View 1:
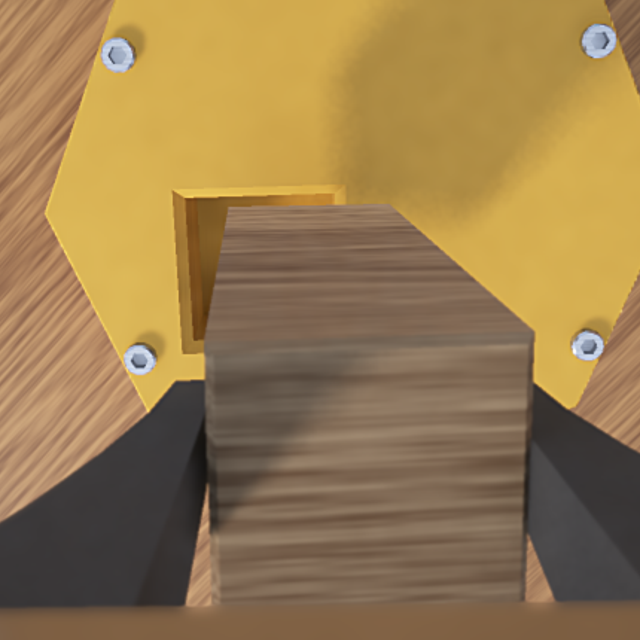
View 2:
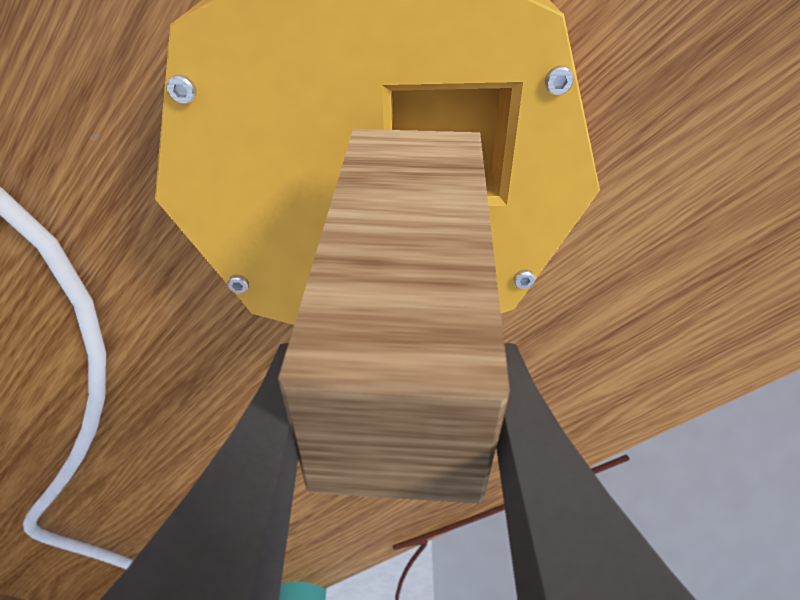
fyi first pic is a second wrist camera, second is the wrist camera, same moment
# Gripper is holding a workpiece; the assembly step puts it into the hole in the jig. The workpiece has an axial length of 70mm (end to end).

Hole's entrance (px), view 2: [449, 150]
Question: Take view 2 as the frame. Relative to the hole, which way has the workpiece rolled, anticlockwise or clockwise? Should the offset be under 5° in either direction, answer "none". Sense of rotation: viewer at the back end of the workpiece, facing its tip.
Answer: none
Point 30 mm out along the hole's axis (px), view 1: [252, 324]
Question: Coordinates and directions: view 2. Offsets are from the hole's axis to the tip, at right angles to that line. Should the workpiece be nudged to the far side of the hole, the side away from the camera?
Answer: No
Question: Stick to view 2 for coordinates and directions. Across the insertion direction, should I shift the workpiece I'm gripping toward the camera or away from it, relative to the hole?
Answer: I should shift it toward the camera.
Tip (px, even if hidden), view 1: [309, 282]
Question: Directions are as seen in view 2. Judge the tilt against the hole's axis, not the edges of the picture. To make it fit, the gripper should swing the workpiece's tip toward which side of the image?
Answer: Left
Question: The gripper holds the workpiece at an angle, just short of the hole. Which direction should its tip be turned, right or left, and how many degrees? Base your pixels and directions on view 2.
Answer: Left, 4 degrees
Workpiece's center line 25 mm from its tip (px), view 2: [409, 249]
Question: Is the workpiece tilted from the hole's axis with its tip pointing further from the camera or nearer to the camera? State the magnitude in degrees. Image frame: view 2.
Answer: 1° nearer
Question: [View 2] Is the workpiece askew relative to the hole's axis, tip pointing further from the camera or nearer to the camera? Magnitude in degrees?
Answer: 1° nearer
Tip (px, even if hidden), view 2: [415, 185]
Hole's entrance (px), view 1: [262, 270]
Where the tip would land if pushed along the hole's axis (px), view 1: [309, 260]
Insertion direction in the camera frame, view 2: [0.00, -0.66, 0.75]
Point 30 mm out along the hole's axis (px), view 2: [460, 212]
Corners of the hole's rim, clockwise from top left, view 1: [183, 199], [335, 195], [338, 339], [191, 344]
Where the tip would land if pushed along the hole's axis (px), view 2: [413, 157]
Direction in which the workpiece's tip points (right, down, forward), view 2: [0.07, -0.68, 0.73]
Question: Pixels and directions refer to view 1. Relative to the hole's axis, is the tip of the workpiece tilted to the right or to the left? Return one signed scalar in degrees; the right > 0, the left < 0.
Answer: -4
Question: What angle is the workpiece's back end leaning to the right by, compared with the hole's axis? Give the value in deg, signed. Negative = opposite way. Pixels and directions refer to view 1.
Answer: 4
